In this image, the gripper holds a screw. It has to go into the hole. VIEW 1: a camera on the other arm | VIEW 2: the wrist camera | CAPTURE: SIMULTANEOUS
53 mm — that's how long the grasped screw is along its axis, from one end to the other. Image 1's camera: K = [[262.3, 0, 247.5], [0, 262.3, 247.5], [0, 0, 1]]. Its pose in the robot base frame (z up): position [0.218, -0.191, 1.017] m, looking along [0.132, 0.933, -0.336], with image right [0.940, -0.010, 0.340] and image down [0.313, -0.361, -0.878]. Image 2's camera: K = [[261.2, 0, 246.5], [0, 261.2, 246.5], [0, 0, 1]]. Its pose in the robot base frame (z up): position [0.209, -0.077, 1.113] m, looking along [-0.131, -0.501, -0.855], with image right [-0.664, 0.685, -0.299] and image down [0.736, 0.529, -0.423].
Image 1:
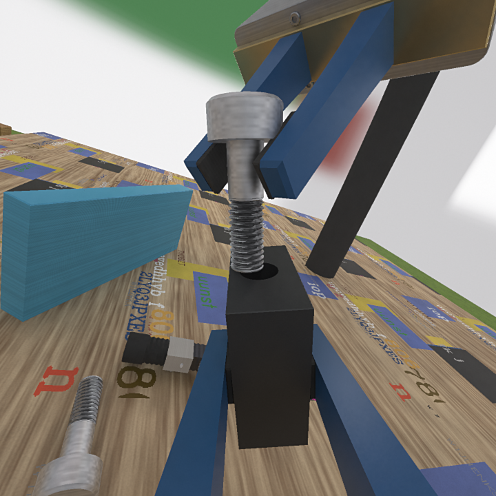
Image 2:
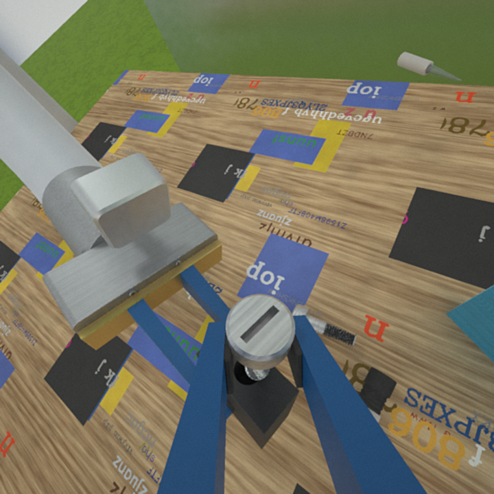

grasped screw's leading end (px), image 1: [247, 267]
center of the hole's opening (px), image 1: [259, 270]
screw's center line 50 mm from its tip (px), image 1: [244, 111]
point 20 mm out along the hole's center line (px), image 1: [256, 214]
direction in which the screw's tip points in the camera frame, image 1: [0.02, 0.95, 0.31]
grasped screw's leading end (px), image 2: [257, 367]
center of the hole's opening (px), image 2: [247, 370]
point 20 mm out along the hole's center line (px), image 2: [246, 354]
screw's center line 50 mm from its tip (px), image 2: [260, 326]
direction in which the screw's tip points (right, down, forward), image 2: [0.01, 0.63, 0.78]
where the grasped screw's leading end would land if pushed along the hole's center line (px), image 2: [257, 367]
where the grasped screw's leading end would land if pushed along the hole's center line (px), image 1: [247, 268]

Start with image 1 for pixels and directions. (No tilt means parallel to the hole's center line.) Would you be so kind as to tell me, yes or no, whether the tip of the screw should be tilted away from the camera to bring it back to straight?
Yes

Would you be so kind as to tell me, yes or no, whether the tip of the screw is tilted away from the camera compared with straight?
No

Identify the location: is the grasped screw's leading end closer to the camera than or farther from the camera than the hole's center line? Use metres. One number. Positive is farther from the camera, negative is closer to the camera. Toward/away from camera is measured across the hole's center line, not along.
0.002
